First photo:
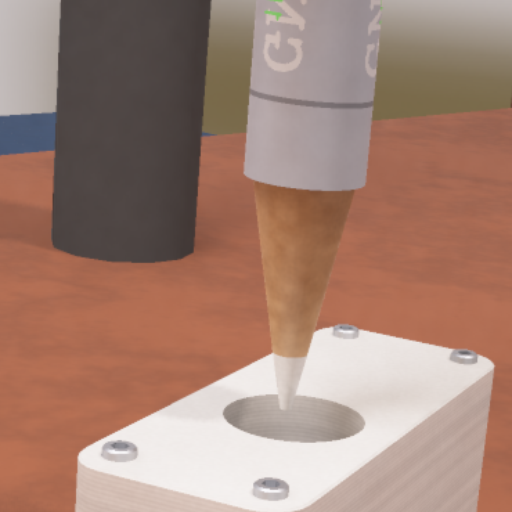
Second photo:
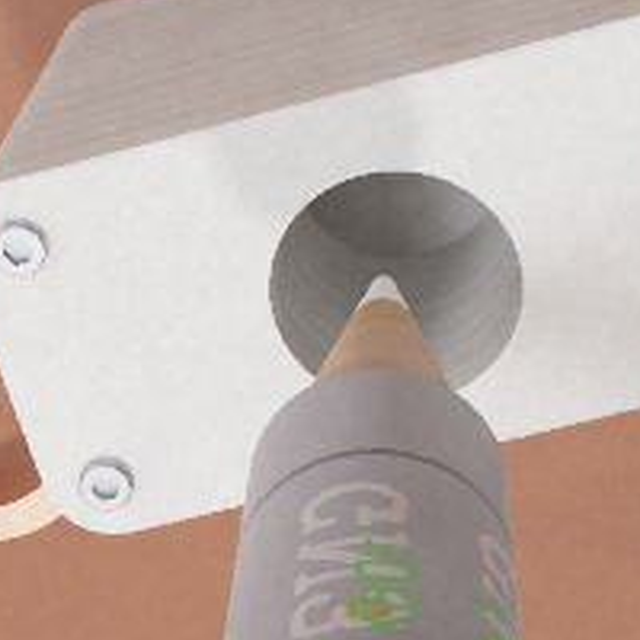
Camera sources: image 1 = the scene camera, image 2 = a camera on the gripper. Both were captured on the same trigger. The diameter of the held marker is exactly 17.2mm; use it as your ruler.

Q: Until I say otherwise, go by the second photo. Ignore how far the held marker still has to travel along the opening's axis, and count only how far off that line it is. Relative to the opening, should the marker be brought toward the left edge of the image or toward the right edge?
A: It should be brought toward the right edge.
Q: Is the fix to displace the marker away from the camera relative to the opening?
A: Yes
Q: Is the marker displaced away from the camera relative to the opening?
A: No
